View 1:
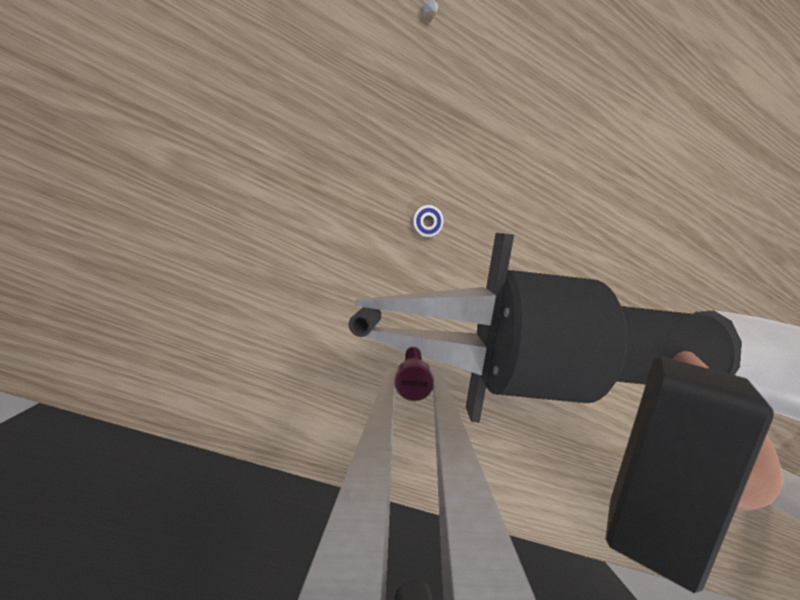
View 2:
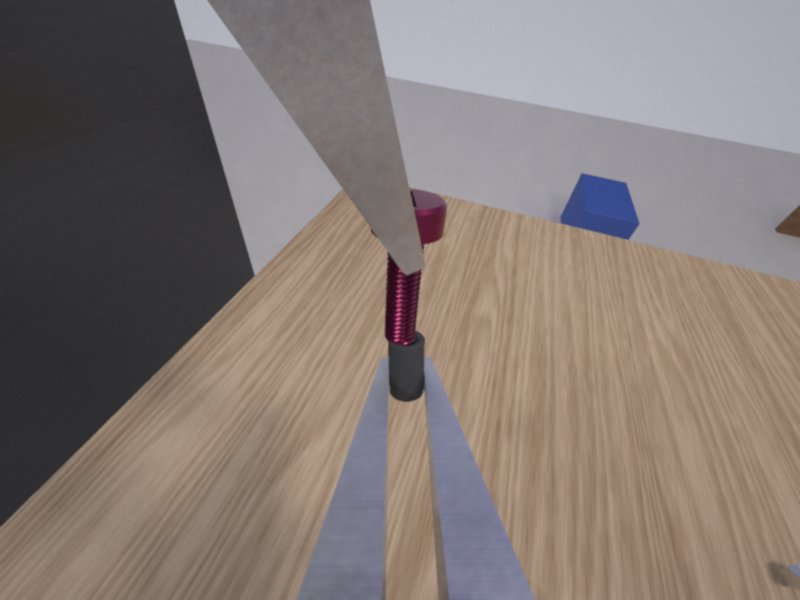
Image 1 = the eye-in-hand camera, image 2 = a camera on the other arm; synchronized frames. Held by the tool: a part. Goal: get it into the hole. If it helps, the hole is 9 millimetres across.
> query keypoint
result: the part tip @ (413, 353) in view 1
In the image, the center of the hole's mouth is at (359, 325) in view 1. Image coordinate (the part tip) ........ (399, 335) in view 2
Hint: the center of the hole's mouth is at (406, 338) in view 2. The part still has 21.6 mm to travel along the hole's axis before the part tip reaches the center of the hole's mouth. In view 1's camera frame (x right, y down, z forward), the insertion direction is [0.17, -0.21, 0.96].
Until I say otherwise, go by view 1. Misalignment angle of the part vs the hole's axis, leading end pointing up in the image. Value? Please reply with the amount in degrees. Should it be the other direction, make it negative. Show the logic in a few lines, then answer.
Leading end at (413, 353)
30 mm back along its center line: (414, 378)
If it were straight, that would be at (403, 381)
The difference has a component of 3.7 px up in the image
At about 2.35 px/mm, that's 3.7 / 2.35 = 1.6 mm
Its rear end leans asin(1.6 / 30) = 3° that way, so its leading end points down in the image
Final answer: -3
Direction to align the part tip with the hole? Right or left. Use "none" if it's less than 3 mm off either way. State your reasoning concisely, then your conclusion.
Leading end at (413, 353), hole at (359, 325)
Gap along the axis ≈ 21.6 mm
Pushed straight in, it lands at (418, 339)
Its miss has a component of 58.5 px right
Scale that way ≈ 1.79 px/mm
Offset = 58.5 / 1.79 = 32.7 mm
Final answer: left
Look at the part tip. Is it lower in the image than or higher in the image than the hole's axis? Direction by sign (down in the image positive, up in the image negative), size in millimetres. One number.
6.1
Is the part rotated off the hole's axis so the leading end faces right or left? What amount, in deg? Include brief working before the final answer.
Leading end at (413, 353)
30 mm back along its center line: (414, 378)
If it were straight, that would be at (403, 381)
The difference has a component of 10.8 px right
At about 2.52 px/mm, that's 10.8 / 2.52 = 4.3 mm
Its rear end leans asin(4.3 / 30) = 8° that way, so its leading end points left
Final answer: left, 8°
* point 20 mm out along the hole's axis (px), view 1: (348, 337)
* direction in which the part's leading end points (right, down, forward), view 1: [0.03, -0.16, 0.99]
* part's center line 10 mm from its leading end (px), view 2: (401, 303)
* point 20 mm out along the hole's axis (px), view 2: (405, 288)
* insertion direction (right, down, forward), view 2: [0.01, 0.90, 0.43]
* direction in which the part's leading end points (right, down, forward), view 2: [-0.06, 0.83, 0.55]
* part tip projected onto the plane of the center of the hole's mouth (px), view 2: (400, 401)
